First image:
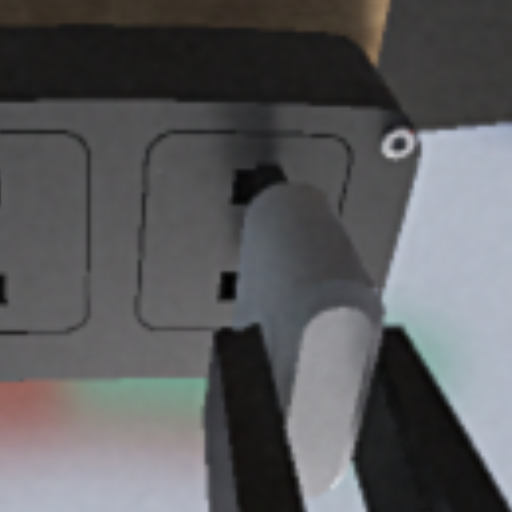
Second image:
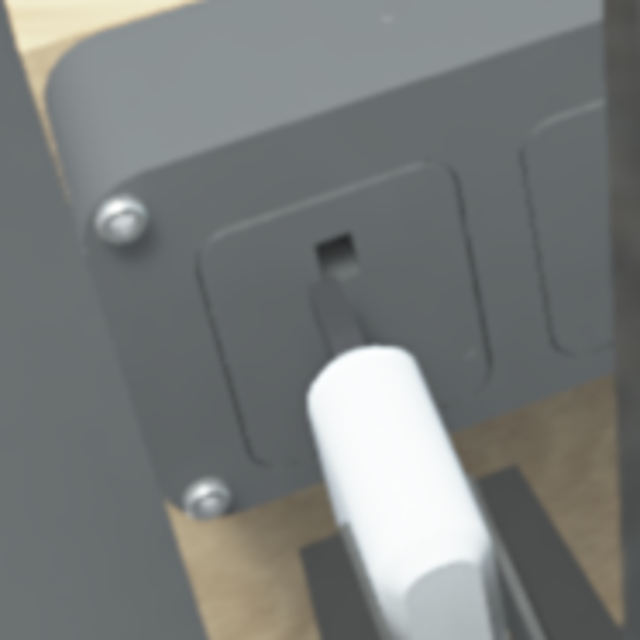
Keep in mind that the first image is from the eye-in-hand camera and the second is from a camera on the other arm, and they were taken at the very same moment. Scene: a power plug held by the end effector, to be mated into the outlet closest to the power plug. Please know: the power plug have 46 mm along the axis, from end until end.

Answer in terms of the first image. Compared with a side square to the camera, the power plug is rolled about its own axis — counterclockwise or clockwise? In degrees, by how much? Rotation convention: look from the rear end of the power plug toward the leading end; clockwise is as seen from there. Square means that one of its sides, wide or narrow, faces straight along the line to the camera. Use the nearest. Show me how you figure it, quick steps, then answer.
Across its leading end, its midline runs from [247, 235] to [270, 236]
Square to the camera, that would run from [248, 239] to [269, 232]
So it's rolled about 23° clockwise
Final answer: 23° clockwise
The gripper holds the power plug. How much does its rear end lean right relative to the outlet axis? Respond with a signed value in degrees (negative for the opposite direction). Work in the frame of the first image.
2
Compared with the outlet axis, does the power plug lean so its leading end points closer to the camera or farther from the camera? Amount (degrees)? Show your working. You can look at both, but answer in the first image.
If it were straight, the power plug would be seen about 38° from end-on
It's seen about 32° from end-on
Its rear end leans 38 - 32 = 6° closer to the camera, so its leading end points farther from the camera
Final answer: 6° farther
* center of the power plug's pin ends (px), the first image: [259, 235]
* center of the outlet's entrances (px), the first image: [239, 239]
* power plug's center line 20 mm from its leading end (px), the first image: [282, 300]
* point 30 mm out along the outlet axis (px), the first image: [270, 358]
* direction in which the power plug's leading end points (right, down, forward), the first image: [-0.09, -0.61, 0.79]
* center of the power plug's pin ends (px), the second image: [336, 346]
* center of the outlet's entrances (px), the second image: [351, 319]
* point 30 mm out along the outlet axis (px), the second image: [419, 482]
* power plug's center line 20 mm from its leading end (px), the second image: [383, 466]
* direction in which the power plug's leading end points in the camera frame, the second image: [-0.37, -0.56, 0.74]
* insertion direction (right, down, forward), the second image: [-0.36, -0.47, 0.81]
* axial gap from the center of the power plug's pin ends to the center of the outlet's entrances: 1.8 mm
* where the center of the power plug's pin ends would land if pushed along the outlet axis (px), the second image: [333, 337]
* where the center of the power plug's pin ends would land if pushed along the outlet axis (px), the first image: [257, 230]
